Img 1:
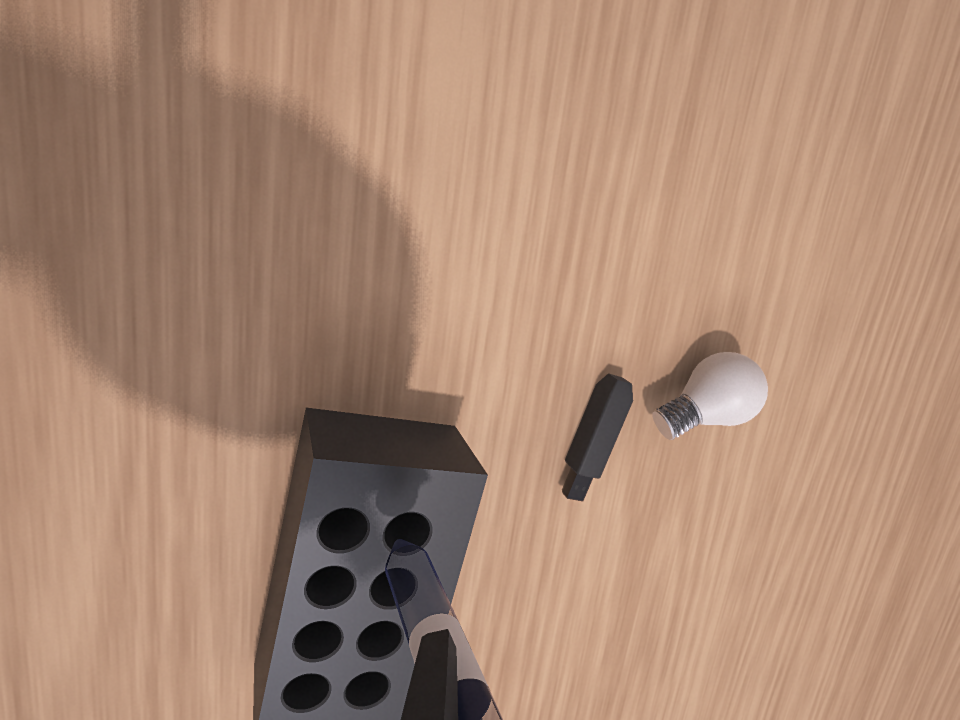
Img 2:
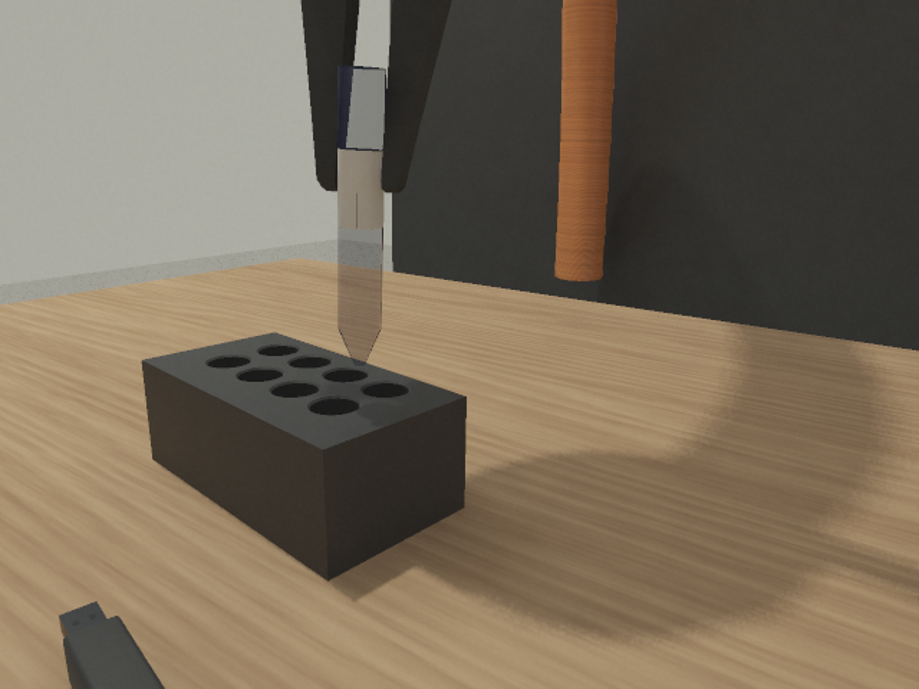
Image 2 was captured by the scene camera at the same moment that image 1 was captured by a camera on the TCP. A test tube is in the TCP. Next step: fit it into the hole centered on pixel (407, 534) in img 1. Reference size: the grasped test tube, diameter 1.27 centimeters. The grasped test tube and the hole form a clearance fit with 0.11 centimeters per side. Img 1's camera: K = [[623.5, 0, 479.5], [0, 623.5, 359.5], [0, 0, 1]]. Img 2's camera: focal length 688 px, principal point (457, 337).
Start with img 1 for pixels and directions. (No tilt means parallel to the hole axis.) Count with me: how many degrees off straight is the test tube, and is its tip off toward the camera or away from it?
3 degrees, away from the camera.
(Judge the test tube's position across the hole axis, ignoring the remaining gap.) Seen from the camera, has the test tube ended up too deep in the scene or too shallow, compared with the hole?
Too shallow
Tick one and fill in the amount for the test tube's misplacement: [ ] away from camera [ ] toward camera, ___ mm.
Toward camera, 6.9 mm
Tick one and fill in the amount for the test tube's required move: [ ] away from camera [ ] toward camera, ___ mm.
Away from camera, 6.9 mm
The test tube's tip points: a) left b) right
a
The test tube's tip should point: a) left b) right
b
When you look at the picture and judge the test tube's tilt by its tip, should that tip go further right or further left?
The tip should go further right.
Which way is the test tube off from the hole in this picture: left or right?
left
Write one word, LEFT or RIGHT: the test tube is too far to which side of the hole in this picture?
LEFT
